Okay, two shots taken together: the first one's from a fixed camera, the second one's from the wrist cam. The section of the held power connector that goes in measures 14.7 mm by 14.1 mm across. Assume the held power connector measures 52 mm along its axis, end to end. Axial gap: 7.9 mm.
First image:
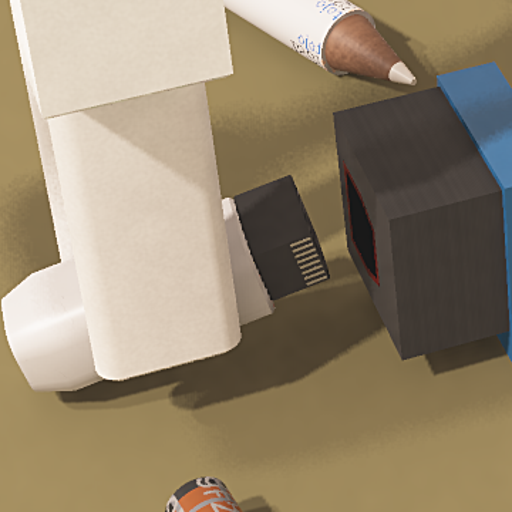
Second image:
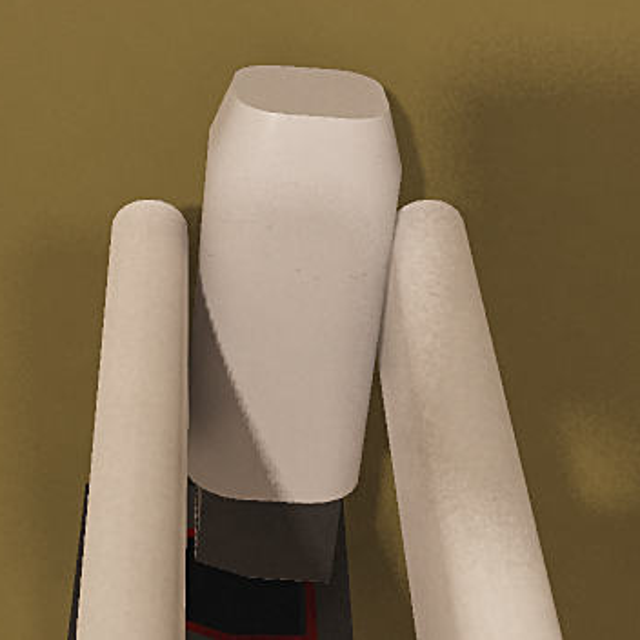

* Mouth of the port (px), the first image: (362, 229)
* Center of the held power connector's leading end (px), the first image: (312, 230)
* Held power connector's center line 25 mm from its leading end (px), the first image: (172, 285)
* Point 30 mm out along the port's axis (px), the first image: (187, 274)
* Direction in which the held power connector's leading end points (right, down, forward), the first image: [0.93, -0.36, 0.06]
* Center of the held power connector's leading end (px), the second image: (259, 536)
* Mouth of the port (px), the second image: (240, 578)
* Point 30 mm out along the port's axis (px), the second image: (244, 383)
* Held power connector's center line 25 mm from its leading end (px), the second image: (282, 336)
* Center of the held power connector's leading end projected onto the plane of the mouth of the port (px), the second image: (258, 583)
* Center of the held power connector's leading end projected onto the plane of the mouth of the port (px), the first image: (358, 219)

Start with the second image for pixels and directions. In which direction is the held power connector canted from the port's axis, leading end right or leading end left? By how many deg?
4° left

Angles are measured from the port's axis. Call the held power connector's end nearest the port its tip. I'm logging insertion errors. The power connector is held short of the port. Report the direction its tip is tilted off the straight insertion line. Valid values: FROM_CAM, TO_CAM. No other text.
TO_CAM

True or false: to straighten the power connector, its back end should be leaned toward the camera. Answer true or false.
true

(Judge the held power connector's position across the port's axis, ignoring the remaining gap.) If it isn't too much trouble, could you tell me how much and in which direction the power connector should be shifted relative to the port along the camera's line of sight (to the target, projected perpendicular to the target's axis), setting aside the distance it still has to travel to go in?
0.6 mm away from the camera

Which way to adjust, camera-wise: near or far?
Far.

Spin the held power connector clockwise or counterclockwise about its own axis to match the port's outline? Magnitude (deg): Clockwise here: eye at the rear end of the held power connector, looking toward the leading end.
1° clockwise
